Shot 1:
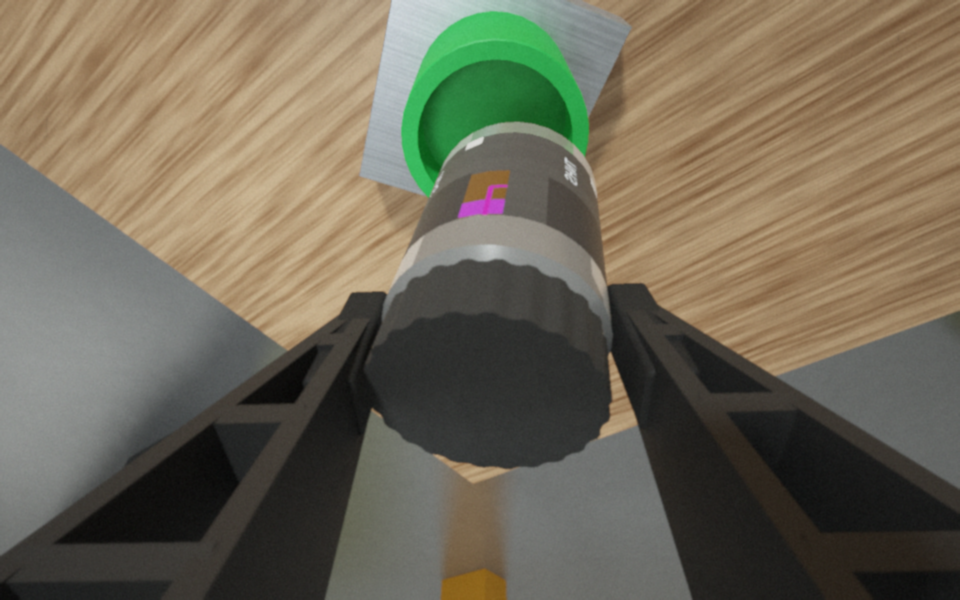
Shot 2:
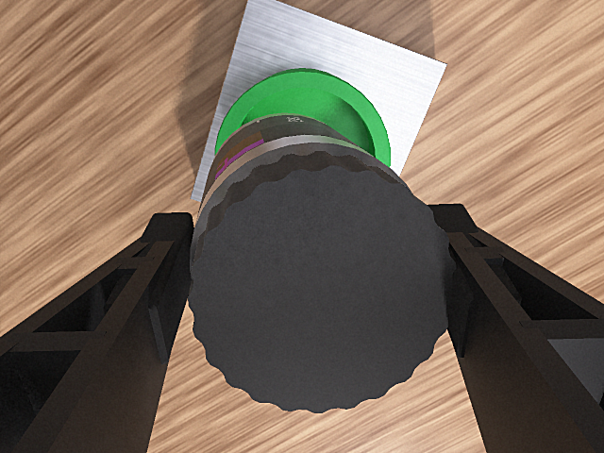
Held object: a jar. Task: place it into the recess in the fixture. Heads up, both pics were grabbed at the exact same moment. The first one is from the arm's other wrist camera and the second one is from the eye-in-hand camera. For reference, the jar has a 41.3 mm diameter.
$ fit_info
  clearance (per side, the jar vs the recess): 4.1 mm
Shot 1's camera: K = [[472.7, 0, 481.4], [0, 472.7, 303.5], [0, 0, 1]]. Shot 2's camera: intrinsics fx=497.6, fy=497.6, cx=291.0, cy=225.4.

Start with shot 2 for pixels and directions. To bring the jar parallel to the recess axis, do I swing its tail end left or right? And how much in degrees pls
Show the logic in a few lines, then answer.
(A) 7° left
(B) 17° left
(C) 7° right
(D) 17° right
Leading end at [284, 189]
50 mm back along its center line: [310, 258]
If it were straight, that would be at [274, 261]
The difference has a component of 35.2 px right
At about 5.7 px/mm, that's 35.2 / 5.7 = 6.2 mm
Its tail end leans asin(6.2 / 50) = 7° that way, so its leading end points left
=> A
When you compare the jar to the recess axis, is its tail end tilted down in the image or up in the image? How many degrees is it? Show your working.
Leading end at [284, 189]
50 mm back along its center line: [310, 258]
If it were straight, that would be at [274, 261]
The difference has a component of 2.9 px up in the image
At about 5.27 px/mm, that's 2.9 / 5.27 = 0.6 mm
Its tail end leans asin(0.6 / 50) = 1° that way, so its leading end points down in the image
=> up, 1°
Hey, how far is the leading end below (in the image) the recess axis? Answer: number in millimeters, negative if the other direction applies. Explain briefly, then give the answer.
Leading end at [284, 189], recess at [302, 163]
Gap along the axis ≈ 36.1 mm
Pushed straight in, it lands at [287, 163]
Its miss has a component of 0.1 px down in the image
Scale that way ≈ 2.91 px/mm
Offset = 0.1 / 2.91 = 0.0 mm
=> 0.0
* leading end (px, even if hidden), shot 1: [515, 198]
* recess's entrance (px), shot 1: [494, 143]
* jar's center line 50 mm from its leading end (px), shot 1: [495, 331]
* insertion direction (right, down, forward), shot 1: [0.00, -0.65, 0.76]
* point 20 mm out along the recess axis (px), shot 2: [302, 176]
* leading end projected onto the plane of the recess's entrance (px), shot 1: [510, 143]
